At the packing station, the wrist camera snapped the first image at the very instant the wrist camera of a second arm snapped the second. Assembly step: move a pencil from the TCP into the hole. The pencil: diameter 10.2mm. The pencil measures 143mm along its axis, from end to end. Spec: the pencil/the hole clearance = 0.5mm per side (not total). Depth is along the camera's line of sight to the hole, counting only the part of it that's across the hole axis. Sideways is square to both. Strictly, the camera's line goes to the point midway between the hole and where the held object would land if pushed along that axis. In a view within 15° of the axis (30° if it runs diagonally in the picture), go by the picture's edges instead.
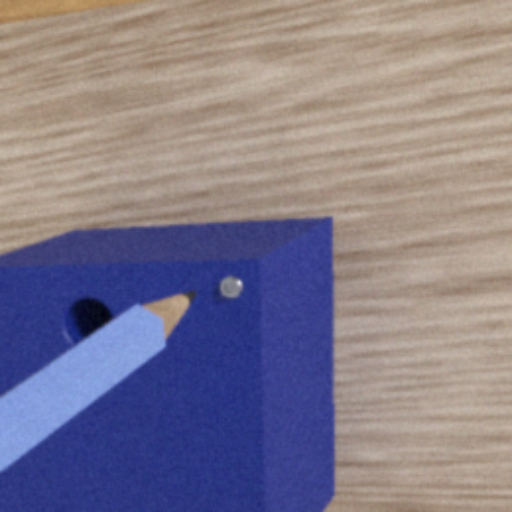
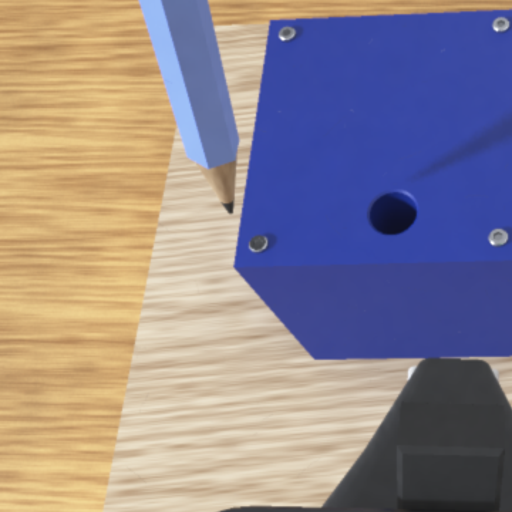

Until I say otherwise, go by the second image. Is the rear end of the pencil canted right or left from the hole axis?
right
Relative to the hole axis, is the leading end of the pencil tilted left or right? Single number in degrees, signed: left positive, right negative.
+13
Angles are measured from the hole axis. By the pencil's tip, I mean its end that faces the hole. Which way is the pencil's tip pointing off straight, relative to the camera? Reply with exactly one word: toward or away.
toward
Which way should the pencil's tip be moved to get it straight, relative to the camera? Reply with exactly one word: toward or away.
away
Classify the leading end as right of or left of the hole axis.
left
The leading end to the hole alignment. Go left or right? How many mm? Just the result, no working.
right, 31 mm
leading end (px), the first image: (194, 293)
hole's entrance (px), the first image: (88, 324)
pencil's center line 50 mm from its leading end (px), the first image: (48, 398)
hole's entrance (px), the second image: (392, 212)
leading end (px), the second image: (230, 212)
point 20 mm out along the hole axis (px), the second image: (374, 168)
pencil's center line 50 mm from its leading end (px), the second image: (181, 26)
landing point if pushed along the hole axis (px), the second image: (263, 254)
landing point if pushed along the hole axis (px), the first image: (225, 275)
